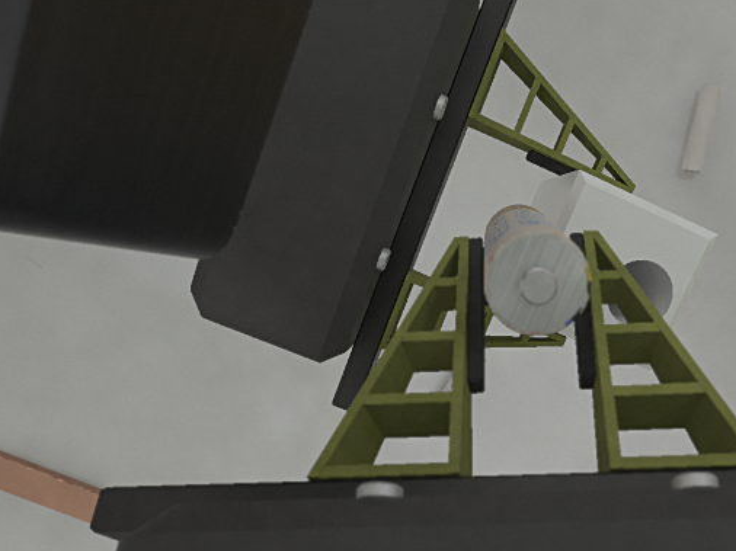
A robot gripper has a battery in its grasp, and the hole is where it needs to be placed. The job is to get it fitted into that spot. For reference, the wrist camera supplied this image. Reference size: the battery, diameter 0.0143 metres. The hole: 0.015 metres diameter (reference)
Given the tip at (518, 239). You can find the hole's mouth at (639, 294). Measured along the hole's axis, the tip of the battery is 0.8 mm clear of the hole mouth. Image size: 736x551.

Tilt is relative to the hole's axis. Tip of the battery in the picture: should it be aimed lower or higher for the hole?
lower
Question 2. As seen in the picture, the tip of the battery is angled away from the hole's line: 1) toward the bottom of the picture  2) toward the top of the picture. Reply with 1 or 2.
2
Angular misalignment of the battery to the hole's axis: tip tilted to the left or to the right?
Right
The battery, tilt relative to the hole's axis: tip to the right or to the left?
Right
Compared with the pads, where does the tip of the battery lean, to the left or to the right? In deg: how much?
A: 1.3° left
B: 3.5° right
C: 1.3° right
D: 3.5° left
D
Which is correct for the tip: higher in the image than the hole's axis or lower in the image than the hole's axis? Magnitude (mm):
12.0 mm higher
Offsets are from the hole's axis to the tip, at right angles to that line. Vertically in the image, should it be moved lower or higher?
Lower
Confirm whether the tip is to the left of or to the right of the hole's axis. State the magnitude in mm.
27.2 mm left
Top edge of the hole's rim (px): (641, 259)
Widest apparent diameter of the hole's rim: 70 px
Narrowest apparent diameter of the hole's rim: 64 px
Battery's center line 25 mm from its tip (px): (525, 257)
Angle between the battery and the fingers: 43.5°
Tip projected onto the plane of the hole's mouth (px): (517, 239)
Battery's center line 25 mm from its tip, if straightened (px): (534, 245)
